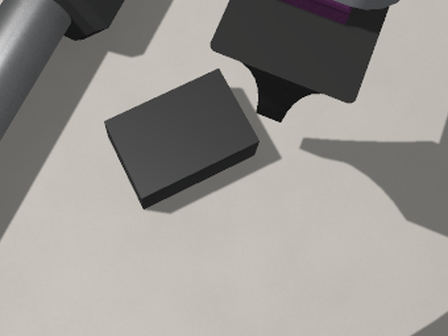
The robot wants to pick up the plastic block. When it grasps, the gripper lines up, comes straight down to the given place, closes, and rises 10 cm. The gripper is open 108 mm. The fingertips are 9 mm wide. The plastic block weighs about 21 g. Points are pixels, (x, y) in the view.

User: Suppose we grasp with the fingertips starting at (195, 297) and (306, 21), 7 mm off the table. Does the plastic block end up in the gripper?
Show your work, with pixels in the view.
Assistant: Way in: clear.
The fingers overlap it by 11 mm from their tips.
They meet a corner or a slope.
That's too steep for friction to hold.
Answer: No
